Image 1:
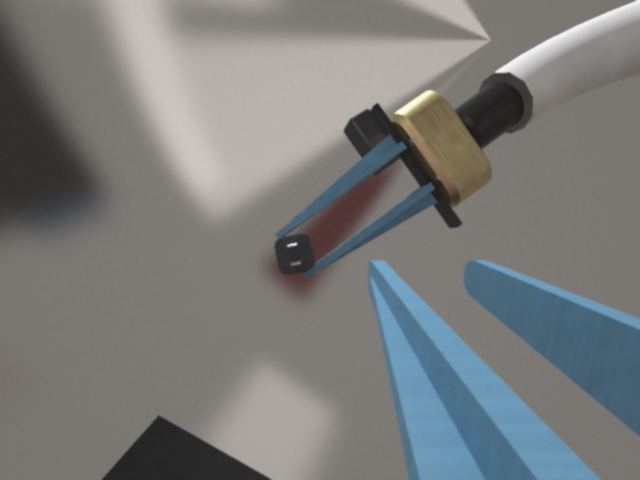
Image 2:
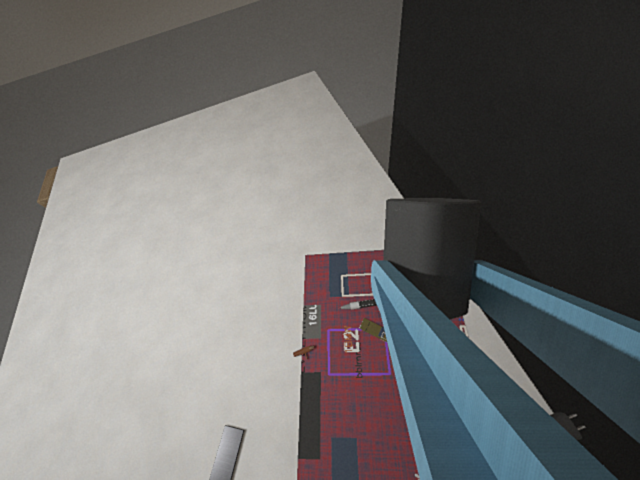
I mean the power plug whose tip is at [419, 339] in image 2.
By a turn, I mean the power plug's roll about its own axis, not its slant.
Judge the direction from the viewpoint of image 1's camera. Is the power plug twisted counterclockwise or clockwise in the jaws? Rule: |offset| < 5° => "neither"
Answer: clockwise
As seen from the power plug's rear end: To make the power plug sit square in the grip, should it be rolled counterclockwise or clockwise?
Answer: clockwise
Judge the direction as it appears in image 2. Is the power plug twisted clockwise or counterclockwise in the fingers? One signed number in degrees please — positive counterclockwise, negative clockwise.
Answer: 24.1
